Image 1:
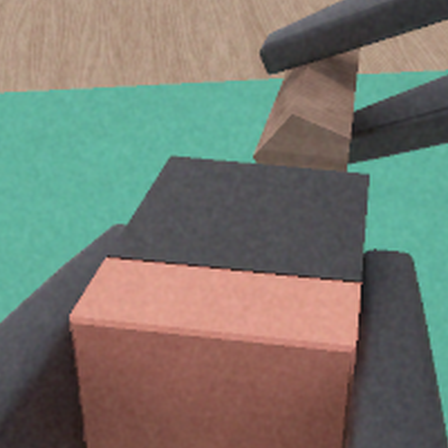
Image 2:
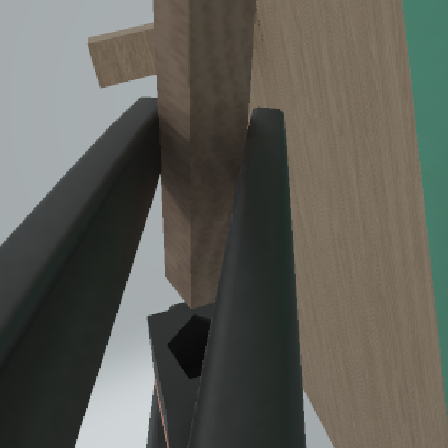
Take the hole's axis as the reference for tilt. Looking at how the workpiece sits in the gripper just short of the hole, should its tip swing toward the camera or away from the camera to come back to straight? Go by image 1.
Its tip should swing 2° away from the camera.
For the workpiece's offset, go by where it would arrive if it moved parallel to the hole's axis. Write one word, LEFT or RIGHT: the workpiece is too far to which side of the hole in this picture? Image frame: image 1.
RIGHT
